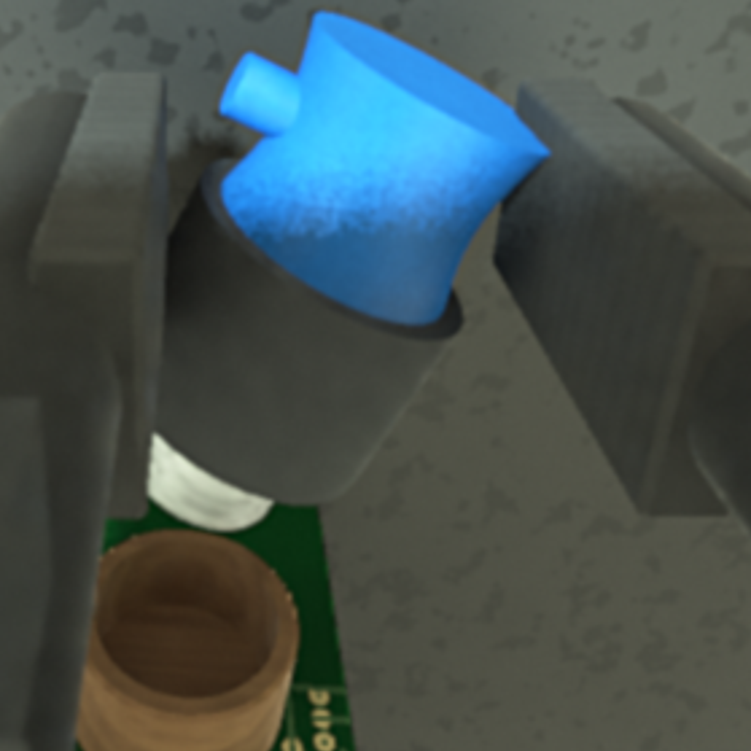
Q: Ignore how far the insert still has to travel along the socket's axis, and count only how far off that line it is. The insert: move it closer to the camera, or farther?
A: Closer
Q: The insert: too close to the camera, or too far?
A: Too far
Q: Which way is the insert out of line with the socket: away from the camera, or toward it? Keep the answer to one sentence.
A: It is out of line away from the camera.
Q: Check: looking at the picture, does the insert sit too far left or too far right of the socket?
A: Too far left
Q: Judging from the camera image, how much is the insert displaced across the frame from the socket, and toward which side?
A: 1.4 mm toward the left
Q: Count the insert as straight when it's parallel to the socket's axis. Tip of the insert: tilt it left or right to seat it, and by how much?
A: Right by 19°
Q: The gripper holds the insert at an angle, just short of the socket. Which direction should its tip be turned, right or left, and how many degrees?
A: Right, 19 degrees
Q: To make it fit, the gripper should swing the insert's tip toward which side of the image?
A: Right
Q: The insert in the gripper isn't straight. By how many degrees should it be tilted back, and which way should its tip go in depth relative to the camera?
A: 2°, tip away from the camera
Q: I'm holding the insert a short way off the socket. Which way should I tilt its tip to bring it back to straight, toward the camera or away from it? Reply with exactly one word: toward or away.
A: away
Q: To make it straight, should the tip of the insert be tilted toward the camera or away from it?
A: The tip should be tilted 2° away from the camera.
